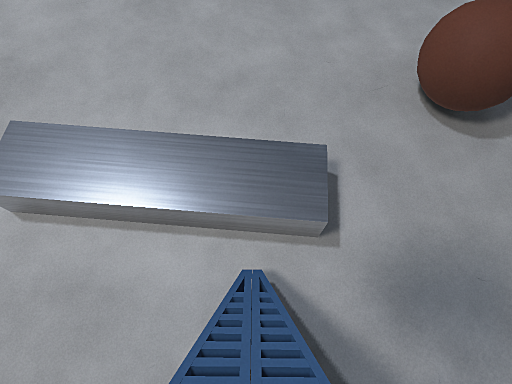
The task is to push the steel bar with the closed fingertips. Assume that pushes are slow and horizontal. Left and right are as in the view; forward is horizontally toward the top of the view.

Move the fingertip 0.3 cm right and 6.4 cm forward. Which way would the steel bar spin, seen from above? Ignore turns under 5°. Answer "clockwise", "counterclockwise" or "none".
counterclockwise
